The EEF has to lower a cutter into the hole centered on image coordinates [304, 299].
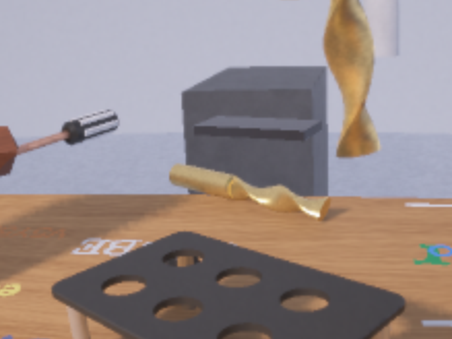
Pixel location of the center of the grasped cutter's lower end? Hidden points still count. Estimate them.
(358, 151)

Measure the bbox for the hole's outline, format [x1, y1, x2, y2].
[279, 287, 329, 311]

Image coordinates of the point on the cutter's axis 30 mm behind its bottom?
(347, 38)

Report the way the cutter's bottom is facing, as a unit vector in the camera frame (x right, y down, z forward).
[0.13, 0.82, 0.56]

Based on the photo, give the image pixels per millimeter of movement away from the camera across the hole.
1.9

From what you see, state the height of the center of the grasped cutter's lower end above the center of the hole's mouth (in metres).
0.0316 m

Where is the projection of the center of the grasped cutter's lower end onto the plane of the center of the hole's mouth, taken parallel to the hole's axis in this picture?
(357, 265)

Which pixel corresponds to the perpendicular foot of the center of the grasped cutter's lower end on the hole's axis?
(302, 173)

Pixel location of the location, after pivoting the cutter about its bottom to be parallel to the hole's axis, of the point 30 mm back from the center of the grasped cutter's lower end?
(358, 32)

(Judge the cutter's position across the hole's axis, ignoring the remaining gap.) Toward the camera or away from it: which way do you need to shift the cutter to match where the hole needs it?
Toward

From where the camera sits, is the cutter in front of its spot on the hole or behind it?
behind

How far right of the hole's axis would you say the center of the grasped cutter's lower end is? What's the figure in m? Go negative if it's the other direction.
0.0134

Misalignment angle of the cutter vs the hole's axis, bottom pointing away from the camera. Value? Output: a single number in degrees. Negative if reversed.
14

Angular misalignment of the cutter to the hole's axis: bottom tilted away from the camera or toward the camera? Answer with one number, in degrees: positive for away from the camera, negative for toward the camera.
14
